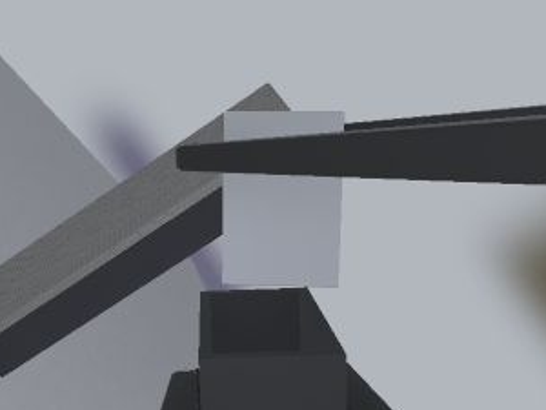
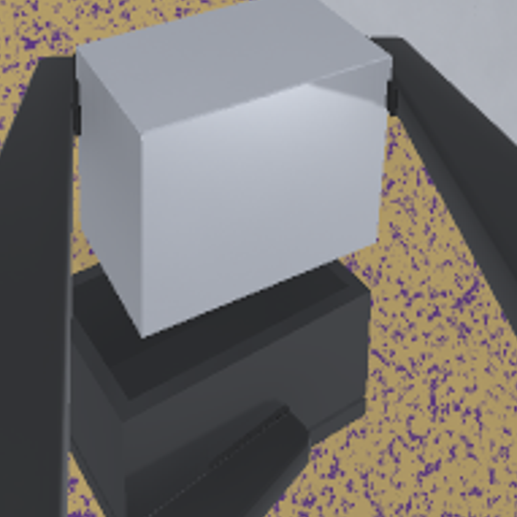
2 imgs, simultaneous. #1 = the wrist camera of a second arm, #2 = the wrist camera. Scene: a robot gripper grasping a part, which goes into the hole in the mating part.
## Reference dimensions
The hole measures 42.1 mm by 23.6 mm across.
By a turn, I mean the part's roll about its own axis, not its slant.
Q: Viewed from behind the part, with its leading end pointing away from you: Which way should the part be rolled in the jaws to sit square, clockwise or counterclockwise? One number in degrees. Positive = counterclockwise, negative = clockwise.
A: -22
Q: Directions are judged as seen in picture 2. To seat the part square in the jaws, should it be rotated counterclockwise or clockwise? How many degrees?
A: Clockwise, 22°
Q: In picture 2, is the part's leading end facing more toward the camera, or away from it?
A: Away
